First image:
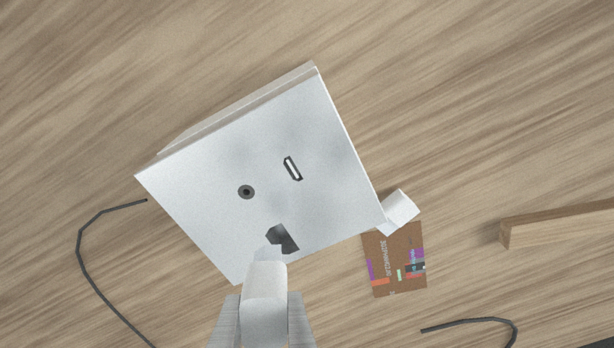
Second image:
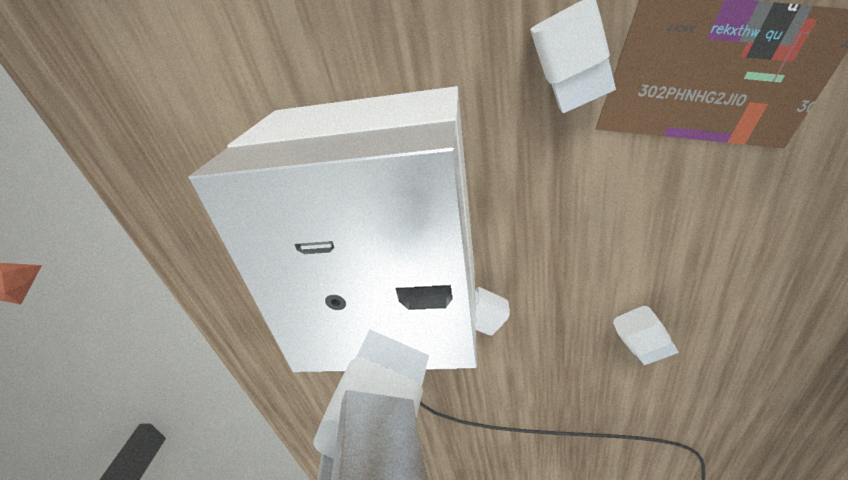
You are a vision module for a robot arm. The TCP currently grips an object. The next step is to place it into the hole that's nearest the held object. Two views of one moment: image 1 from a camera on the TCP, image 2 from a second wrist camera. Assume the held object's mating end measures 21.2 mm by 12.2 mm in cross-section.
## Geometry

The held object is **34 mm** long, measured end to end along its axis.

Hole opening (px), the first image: (281,240)
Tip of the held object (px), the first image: (268,264)
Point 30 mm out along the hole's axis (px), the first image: (277,283)
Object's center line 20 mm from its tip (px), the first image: (266,295)
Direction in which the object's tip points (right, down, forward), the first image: [-0.09, -0.31, 0.95]
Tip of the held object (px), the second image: (393,353)
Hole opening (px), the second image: (424,298)
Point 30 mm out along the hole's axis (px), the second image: (417,363)
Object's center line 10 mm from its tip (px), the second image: (385,376)
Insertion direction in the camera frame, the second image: [0.08, -0.57, 0.82]
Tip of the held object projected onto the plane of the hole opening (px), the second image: (403,299)
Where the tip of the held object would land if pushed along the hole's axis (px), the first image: (272,230)
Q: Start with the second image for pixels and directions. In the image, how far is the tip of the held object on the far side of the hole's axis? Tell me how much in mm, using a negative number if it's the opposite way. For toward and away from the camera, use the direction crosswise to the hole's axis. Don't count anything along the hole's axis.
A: 3
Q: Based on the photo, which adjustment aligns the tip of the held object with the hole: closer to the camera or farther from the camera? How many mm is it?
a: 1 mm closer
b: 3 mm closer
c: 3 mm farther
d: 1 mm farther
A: b
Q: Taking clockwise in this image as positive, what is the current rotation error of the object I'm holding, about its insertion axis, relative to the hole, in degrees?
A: +28.5°
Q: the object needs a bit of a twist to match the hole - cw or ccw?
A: ccw
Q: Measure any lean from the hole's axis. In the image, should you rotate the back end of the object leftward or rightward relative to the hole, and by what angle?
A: Rightward, 7.5°
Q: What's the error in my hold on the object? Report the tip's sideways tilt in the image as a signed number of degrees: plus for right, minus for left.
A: 7.5°
